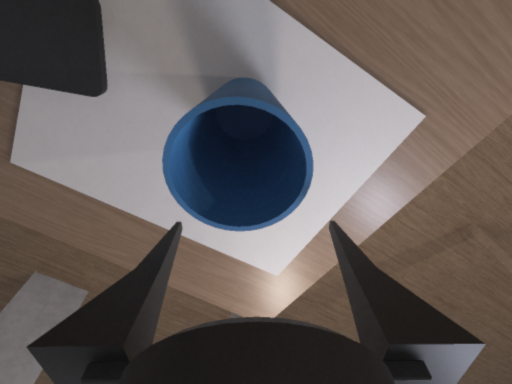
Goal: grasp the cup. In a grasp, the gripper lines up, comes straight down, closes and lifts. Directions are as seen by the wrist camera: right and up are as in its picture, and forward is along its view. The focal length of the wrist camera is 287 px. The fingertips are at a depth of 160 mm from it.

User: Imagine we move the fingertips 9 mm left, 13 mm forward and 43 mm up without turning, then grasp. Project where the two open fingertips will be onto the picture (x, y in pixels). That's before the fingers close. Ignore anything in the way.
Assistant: [171, 150] and [308, 149]

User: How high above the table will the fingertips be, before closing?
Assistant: 77 mm

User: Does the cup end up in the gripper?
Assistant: Yes
